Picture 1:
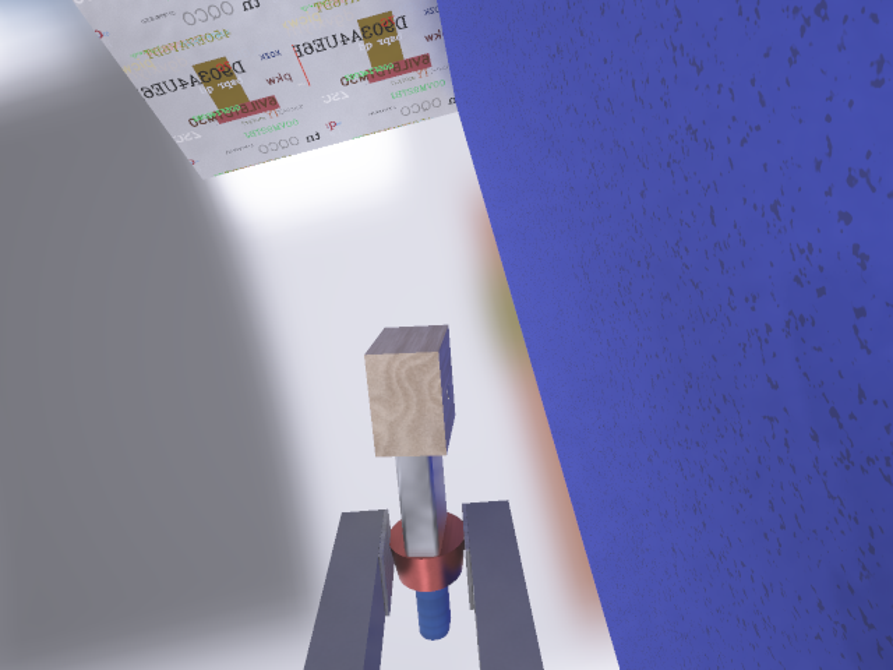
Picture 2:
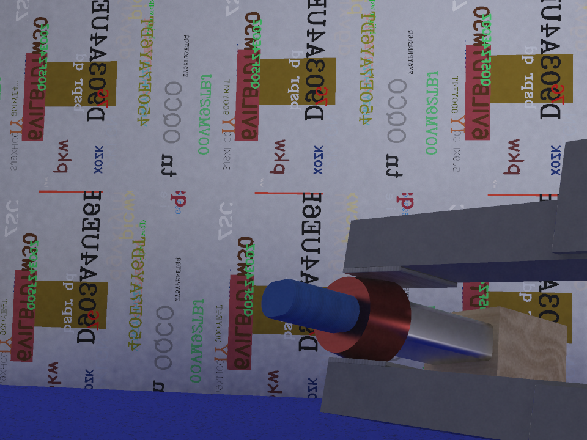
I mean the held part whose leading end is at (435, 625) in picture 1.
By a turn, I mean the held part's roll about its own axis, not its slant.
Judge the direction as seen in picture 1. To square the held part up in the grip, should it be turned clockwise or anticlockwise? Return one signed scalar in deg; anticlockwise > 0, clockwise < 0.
7
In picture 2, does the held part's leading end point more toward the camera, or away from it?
toward
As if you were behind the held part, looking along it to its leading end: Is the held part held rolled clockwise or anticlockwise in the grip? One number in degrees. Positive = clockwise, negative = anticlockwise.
7
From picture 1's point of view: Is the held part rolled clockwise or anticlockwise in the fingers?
clockwise
